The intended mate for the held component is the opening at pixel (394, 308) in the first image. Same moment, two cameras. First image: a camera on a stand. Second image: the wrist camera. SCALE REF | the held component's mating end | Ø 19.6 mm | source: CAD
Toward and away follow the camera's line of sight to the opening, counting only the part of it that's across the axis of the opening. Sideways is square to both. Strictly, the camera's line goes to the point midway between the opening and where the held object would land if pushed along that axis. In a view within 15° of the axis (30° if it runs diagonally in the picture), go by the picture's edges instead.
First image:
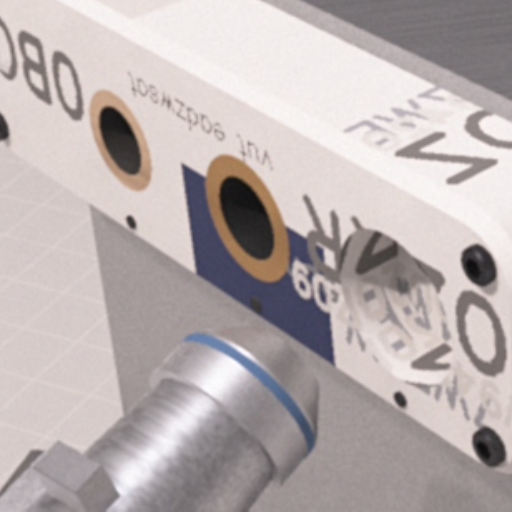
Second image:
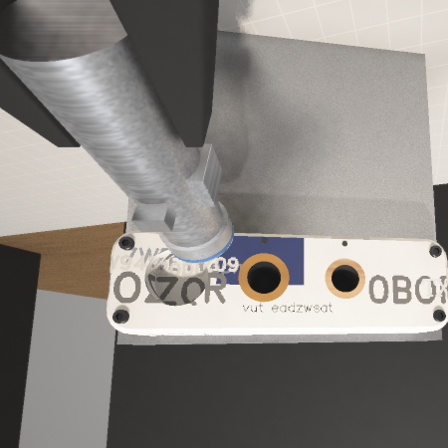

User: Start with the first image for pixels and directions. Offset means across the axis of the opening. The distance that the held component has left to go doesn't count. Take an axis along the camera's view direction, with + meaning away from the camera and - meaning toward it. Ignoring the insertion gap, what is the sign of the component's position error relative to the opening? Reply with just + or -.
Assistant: +

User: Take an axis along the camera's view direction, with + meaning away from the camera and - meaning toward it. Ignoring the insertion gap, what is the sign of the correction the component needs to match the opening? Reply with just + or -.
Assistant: -

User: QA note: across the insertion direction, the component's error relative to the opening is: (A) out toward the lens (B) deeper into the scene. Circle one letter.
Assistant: B

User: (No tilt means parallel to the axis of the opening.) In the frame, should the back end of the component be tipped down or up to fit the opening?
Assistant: up
